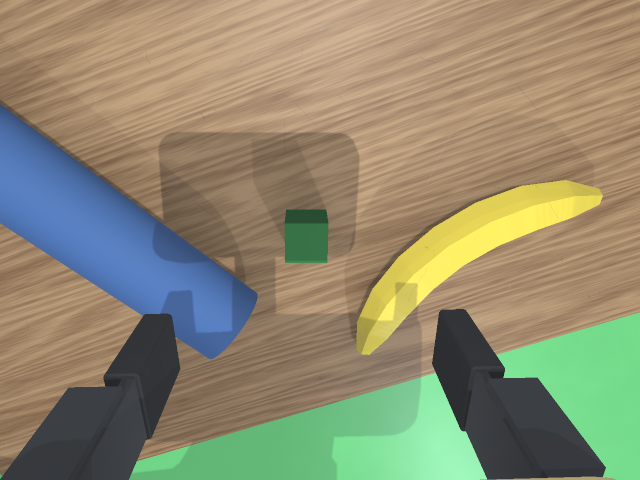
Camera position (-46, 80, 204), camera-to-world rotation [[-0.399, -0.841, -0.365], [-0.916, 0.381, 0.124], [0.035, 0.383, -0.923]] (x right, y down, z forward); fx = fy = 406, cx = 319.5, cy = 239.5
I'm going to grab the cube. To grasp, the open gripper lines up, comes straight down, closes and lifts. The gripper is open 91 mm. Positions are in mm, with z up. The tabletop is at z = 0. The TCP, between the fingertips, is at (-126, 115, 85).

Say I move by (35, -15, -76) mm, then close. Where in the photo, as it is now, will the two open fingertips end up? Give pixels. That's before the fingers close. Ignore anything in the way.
(211, 181) and (397, 180)

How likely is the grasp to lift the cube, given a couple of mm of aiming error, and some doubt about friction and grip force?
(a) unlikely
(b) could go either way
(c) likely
a
